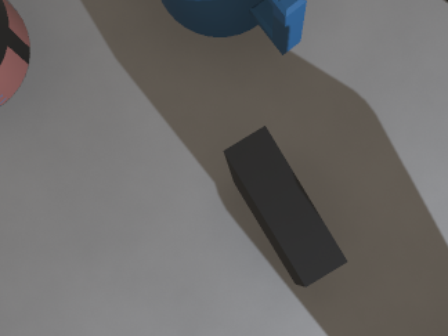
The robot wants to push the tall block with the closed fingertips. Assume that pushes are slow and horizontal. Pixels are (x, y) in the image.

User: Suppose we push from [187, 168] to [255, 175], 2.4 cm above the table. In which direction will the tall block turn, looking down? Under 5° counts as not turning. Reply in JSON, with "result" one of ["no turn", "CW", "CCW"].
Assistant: {"result": "CW"}
